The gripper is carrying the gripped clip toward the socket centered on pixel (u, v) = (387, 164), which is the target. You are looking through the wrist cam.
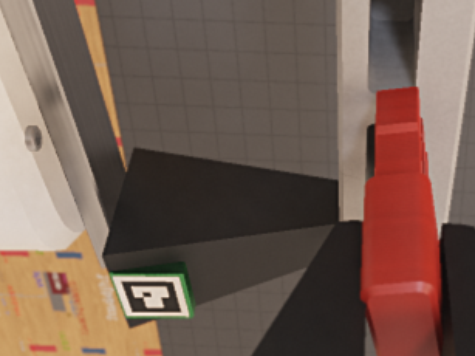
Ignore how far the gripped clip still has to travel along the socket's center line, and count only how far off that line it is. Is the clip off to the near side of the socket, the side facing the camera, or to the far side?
near
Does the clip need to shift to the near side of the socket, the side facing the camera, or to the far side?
far
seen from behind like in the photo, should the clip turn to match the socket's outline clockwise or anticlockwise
clockwise
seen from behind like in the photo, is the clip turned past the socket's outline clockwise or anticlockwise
anticlockwise
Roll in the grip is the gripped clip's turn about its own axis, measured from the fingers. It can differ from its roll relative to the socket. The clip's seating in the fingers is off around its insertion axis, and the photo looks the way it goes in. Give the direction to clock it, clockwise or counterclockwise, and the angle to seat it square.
clockwise, 10°
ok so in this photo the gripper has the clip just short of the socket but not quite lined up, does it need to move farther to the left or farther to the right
farther to the left
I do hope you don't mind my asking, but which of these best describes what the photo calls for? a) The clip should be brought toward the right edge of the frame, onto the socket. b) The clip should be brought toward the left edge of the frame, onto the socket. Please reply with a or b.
b
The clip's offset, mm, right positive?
3 mm
